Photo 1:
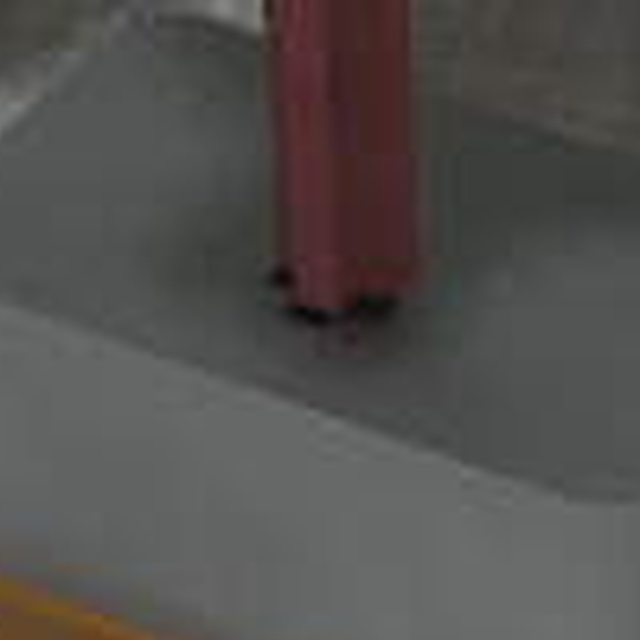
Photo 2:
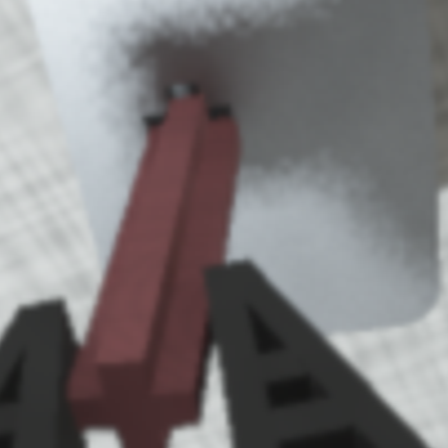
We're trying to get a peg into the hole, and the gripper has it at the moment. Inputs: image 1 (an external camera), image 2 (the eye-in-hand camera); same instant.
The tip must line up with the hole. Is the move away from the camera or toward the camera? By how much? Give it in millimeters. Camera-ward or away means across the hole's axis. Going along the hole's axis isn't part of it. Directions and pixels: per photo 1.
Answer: Toward, 0.3 mm

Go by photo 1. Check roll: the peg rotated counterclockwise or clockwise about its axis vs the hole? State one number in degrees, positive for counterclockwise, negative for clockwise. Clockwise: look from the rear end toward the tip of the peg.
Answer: 1.0

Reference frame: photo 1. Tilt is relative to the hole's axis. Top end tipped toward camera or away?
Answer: toward

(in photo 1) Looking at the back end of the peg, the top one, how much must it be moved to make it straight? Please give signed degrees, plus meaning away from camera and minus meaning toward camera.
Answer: +2.1°

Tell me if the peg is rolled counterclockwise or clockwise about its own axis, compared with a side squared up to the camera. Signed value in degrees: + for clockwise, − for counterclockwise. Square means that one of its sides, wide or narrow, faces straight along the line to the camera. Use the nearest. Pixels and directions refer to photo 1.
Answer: 29.9

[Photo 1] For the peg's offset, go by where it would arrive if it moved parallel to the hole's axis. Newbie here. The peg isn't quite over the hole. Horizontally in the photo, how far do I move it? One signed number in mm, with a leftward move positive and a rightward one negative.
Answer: +1.2 mm

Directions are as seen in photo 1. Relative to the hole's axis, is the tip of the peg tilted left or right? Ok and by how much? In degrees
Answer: Right, 4.3°

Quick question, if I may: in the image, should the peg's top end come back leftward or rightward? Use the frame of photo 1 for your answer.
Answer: It should come back 4.3° rightward.
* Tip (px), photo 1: [348, 271]
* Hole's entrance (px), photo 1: [333, 290]
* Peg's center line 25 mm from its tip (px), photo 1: [336, 14]
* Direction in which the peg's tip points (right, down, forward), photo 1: [0.05, 0.67, 0.74]
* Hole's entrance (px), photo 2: [188, 124]
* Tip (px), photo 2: [195, 137]
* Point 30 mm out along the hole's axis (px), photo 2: [179, 264]
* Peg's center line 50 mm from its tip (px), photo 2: [134, 403]
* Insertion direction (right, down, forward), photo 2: [0.13, -0.58, 0.80]
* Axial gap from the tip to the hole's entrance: 1.8 mm
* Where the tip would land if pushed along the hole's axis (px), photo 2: [196, 130]
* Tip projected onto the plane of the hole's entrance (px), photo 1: [348, 289]

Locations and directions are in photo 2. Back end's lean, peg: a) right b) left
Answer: b
